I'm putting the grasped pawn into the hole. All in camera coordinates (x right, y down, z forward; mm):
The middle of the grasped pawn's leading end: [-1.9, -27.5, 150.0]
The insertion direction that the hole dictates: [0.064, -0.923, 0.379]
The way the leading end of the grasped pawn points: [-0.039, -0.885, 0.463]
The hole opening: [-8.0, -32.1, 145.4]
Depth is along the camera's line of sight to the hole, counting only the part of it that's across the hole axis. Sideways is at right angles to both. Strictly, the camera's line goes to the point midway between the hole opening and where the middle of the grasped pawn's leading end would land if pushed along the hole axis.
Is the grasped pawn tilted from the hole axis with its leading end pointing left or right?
left
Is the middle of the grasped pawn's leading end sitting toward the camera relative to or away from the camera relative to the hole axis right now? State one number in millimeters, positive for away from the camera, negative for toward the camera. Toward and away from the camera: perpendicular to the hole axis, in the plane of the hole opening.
5
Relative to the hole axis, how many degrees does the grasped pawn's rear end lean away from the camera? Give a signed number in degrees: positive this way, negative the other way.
-5.8
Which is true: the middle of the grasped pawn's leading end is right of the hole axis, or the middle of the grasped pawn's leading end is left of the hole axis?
right
